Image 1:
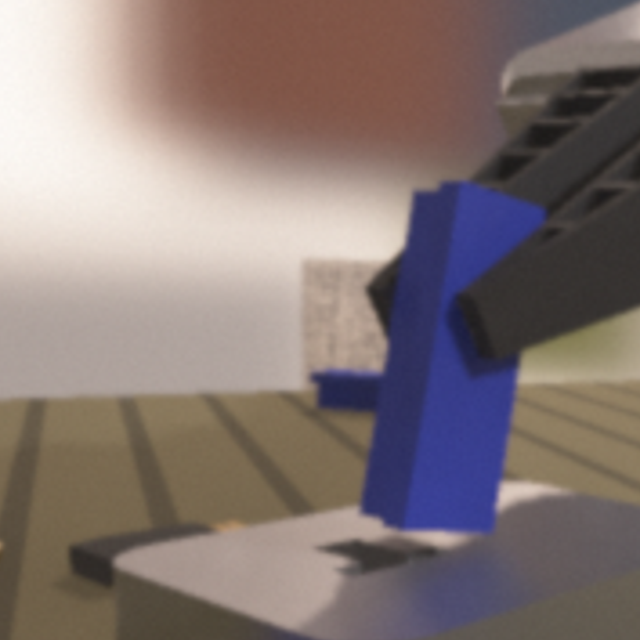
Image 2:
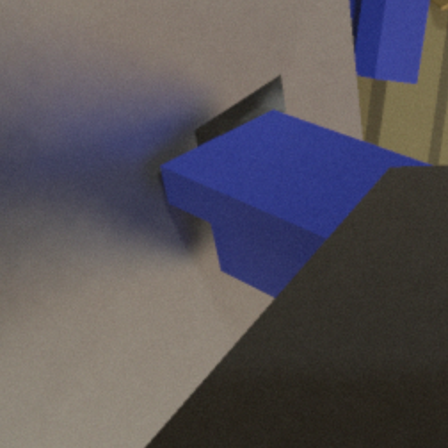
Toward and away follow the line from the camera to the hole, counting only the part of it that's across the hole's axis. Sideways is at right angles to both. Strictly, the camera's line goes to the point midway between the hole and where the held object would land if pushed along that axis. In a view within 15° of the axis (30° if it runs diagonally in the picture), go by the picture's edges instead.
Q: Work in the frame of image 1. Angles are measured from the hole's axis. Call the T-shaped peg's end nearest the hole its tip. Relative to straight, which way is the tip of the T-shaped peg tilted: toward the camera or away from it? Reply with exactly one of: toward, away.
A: toward

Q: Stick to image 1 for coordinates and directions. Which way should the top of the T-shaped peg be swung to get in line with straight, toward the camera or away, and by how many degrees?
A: Toward the camera, 7°

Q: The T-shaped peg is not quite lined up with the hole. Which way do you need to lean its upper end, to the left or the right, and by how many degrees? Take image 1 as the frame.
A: To the left, 9°

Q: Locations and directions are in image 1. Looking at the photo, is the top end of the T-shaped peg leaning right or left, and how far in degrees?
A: Right, 9°

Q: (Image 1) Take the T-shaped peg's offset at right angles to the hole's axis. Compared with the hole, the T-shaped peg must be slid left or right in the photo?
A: Left

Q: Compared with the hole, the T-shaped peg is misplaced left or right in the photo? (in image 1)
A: Right

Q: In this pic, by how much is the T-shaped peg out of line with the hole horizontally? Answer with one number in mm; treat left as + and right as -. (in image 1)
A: -6.4 mm

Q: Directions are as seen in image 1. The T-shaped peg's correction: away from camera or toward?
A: Toward the camera.

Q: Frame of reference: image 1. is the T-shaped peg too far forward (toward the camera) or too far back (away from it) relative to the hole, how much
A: too far back, 5.2 mm
